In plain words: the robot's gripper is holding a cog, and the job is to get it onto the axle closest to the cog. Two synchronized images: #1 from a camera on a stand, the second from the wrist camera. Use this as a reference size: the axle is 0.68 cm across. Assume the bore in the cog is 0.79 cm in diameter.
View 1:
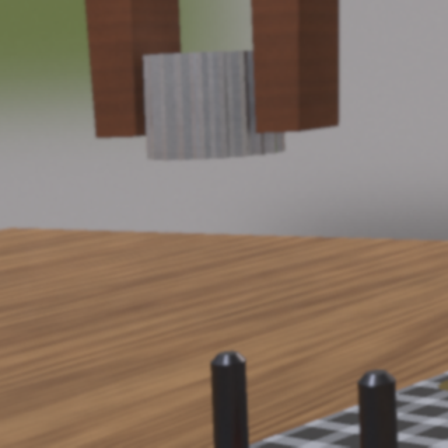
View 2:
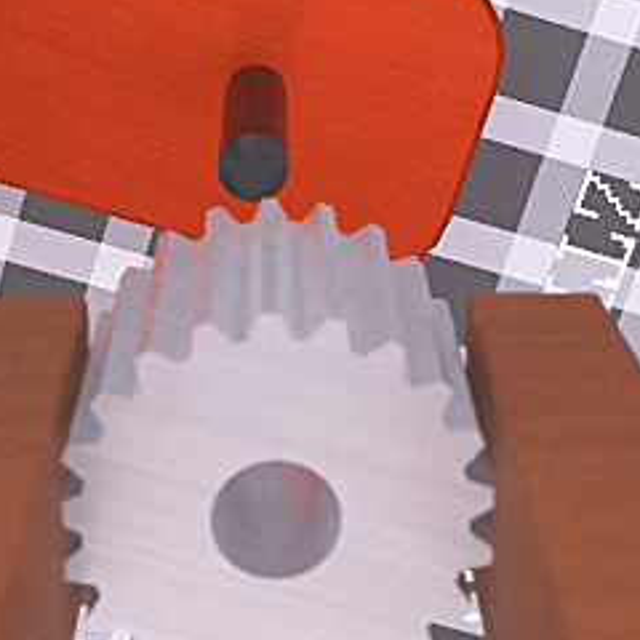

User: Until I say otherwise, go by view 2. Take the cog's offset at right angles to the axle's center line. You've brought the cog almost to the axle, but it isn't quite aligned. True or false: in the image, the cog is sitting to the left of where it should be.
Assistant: False
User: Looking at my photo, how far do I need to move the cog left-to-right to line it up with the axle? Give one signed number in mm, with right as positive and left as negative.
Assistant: -2.1 mm
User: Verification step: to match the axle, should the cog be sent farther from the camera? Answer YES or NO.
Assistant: NO
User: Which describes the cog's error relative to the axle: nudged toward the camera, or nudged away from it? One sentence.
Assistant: It's nudged away from the camera.
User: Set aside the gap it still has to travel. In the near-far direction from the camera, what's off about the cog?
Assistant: It's too far from the camera.
